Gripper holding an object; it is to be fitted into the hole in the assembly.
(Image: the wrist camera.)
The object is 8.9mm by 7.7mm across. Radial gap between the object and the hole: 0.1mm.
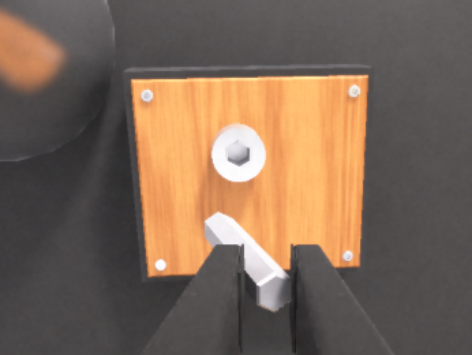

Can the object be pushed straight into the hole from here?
No. Swing the object's tail end 12 degrees left, pivoting on its leading end. Move the object 10 mm right and 7 mm up in the image. Then slide it straight in.
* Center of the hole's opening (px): (238, 155)
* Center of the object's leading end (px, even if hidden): (218, 227)
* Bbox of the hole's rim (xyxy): [227, 143, 249, 167]
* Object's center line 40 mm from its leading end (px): (263, 278)
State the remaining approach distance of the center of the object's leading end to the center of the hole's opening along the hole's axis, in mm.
Can't tell exactly from nearly end-on: about 60 to 84 mm. A side view would settle it.
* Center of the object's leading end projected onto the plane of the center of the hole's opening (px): (211, 176)
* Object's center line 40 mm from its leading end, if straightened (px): (225, 281)
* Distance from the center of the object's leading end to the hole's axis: 13 mm
